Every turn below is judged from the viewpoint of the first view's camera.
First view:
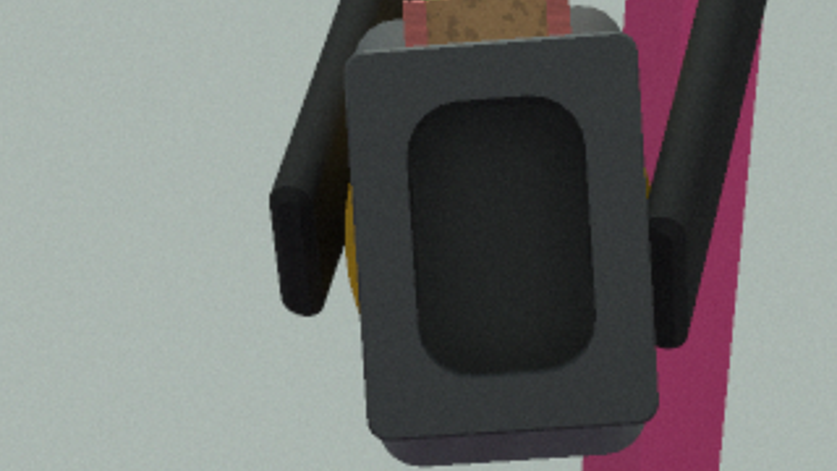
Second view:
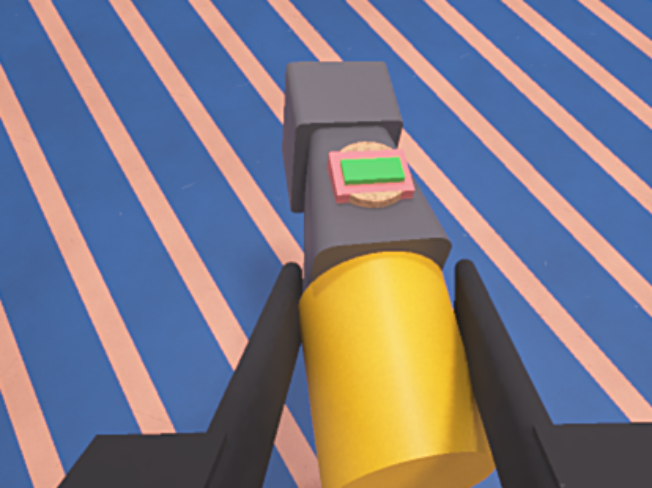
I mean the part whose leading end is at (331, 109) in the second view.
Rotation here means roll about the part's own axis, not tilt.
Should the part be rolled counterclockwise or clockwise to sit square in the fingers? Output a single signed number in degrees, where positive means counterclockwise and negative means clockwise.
-9
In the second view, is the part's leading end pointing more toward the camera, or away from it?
away
